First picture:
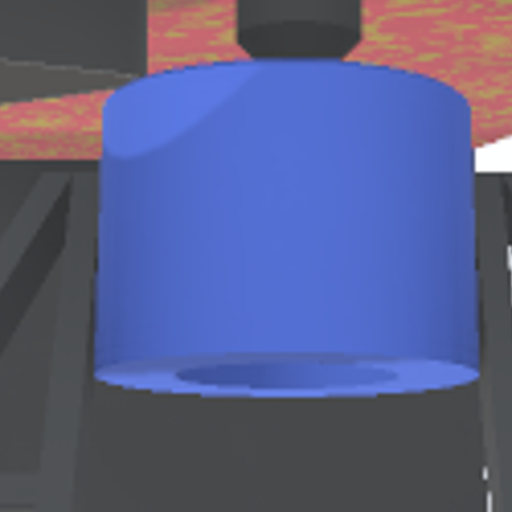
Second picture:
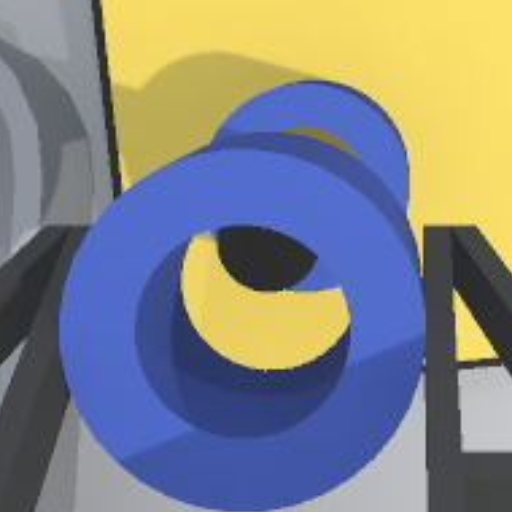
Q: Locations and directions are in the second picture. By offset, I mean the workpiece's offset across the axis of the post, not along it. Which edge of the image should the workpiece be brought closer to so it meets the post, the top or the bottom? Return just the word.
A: top
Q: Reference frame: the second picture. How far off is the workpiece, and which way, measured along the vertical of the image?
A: 1.9 mm toward the bottom
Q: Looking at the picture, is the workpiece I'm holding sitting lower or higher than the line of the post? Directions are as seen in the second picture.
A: lower
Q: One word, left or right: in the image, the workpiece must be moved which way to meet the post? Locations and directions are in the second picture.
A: left
